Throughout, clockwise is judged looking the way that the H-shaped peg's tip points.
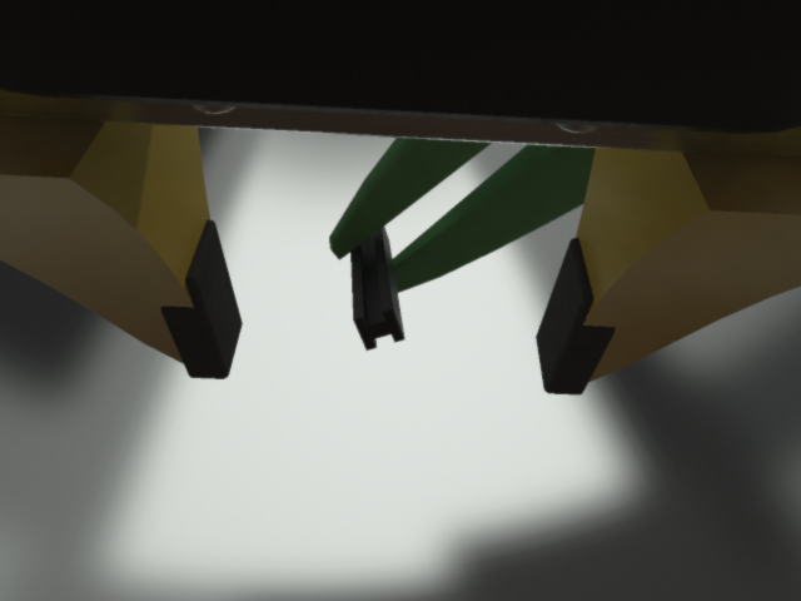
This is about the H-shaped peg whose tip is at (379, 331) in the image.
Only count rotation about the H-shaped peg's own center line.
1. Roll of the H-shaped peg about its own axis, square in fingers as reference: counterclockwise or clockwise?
counterclockwise
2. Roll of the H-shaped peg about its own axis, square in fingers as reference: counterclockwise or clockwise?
counterclockwise
